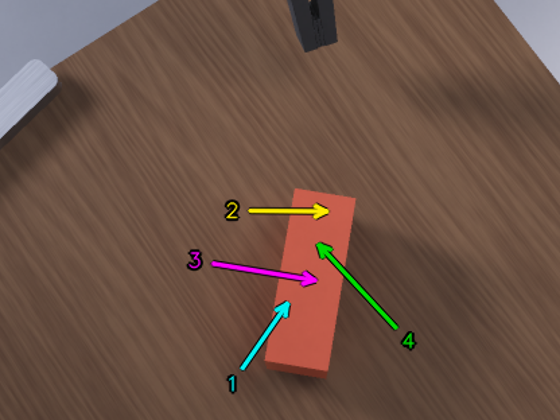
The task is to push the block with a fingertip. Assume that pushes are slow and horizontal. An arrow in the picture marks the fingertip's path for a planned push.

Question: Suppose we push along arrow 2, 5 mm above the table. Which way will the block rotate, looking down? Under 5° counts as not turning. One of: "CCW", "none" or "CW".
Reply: CW
